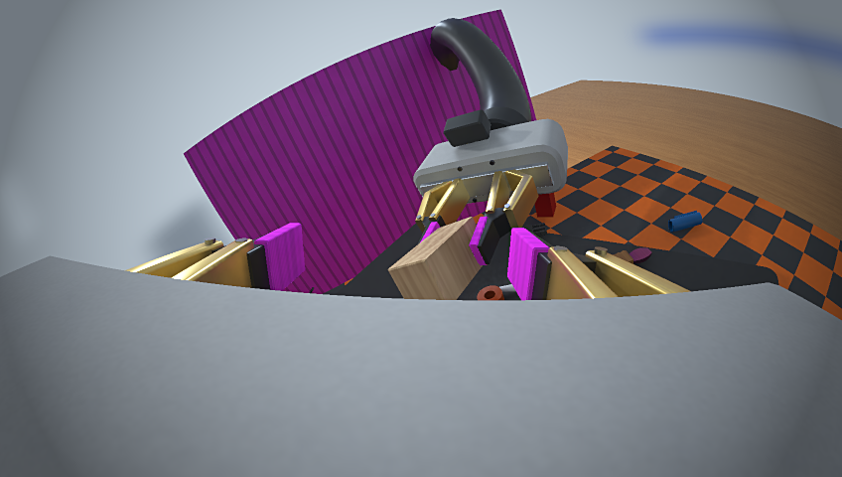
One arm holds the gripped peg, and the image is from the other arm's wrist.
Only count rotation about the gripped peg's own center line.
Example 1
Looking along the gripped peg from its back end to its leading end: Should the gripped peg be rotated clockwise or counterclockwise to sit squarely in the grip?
counterclockwise
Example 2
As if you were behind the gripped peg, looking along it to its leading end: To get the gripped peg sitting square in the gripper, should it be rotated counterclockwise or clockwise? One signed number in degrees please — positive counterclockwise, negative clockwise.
11.8
